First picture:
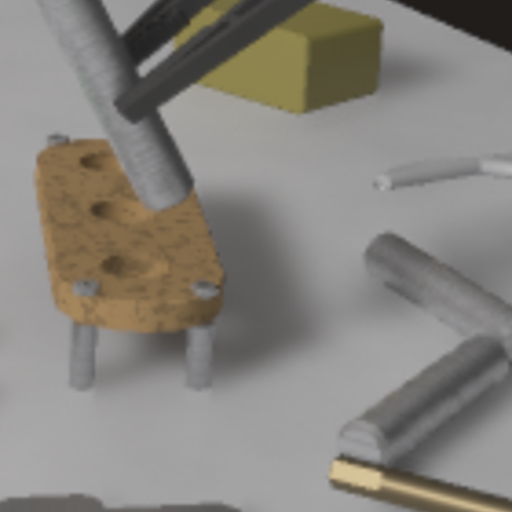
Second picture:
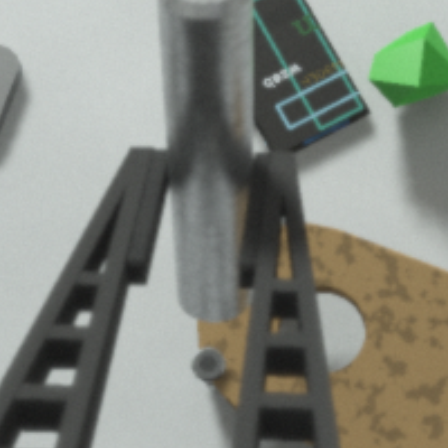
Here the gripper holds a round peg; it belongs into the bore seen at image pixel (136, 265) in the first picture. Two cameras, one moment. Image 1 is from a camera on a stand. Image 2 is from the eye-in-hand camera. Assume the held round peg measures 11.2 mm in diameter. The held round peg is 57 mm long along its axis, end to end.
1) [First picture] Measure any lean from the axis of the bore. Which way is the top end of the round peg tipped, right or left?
It's tipped left.

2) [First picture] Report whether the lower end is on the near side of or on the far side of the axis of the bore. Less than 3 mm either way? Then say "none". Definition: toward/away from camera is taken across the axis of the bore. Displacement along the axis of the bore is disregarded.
near side

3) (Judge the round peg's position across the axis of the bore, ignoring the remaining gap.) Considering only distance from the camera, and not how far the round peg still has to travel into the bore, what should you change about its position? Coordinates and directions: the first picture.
Move it farther from the camera

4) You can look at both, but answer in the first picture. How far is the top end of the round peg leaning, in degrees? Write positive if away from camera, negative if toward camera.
-12°

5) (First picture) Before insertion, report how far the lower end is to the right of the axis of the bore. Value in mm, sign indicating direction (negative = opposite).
6.0

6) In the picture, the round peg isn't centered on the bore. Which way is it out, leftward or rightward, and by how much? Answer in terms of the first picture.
Rightward, 6.0 mm

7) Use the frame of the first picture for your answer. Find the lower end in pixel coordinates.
x=171, y=197

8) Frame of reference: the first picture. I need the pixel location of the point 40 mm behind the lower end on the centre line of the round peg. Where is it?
x=83, y=30

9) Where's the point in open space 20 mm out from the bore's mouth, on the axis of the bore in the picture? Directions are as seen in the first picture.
x=142, y=172

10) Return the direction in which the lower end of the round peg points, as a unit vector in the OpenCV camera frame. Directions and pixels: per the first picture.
[0.35, 0.81, 0.47]

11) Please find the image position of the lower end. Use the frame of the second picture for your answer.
x=215, y=298

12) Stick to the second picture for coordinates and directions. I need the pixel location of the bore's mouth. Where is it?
x=321, y=329

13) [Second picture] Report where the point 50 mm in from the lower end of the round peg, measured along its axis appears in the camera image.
x=206, y=27

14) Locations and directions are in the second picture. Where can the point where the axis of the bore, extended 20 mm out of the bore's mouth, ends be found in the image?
x=318, y=307

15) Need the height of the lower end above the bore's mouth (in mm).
19.8 mm

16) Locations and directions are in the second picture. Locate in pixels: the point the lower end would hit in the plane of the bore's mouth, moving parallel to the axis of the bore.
x=227, y=320

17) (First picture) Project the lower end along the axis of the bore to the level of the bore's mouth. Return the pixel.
x=164, y=292

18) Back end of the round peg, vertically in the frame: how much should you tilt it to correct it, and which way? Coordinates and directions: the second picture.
30°, down
